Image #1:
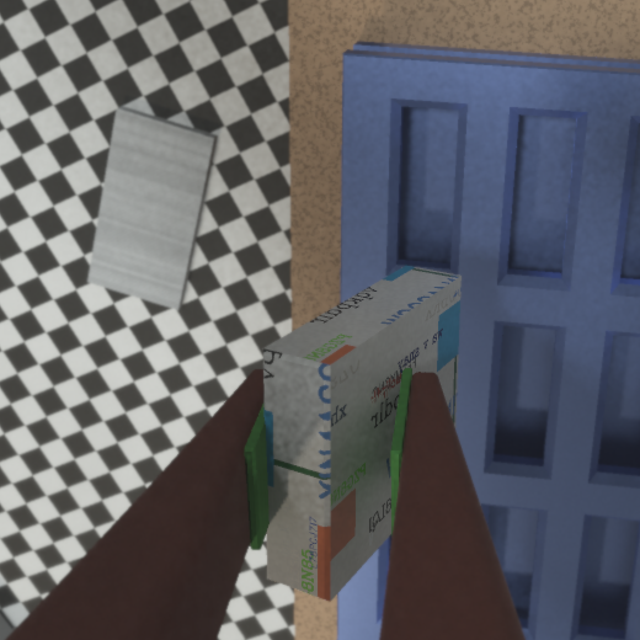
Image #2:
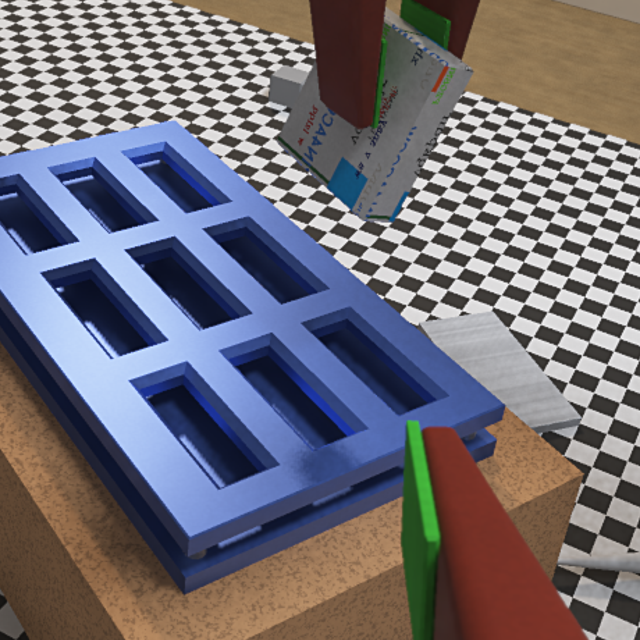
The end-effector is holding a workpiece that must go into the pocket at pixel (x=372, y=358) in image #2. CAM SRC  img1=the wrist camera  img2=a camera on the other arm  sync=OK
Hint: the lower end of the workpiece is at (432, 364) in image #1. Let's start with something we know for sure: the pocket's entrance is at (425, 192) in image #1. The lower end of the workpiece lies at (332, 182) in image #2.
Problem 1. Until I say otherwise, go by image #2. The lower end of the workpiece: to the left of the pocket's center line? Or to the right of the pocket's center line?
left
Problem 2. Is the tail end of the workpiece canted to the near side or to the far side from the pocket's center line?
far side
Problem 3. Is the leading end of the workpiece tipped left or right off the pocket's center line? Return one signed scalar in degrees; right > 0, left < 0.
-17.5
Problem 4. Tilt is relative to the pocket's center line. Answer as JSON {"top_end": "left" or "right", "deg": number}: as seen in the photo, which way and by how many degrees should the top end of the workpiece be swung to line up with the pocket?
{"top_end": "left", "deg": 17.5}
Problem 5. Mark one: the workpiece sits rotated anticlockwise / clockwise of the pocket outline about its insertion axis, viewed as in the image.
anticlockwise
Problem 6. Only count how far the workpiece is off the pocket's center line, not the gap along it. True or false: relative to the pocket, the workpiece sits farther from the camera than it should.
True
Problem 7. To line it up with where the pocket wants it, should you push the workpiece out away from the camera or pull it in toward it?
Pull in
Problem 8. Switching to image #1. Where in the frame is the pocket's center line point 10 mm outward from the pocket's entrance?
(419, 208)
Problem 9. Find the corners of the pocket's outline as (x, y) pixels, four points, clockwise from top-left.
(400, 108), (457, 112), (449, 272), (395, 268)
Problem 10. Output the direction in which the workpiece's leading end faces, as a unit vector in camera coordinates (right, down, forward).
[0.42, -0.20, 0.89]
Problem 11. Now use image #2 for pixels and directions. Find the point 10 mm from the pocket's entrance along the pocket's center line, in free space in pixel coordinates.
(378, 325)
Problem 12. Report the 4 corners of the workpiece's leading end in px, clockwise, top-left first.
(278, 144), (304, 148), (388, 222), (362, 221)
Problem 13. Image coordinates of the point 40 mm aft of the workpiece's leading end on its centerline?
(408, 33)
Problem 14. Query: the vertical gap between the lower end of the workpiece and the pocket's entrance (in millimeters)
43.7 mm
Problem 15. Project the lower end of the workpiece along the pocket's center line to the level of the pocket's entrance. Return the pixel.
(311, 330)
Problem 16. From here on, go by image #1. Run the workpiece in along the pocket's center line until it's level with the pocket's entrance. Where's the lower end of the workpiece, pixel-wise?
(455, 265)
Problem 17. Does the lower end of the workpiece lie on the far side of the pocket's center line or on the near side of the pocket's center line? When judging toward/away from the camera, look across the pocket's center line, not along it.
far side
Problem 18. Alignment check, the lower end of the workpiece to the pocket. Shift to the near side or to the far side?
near side
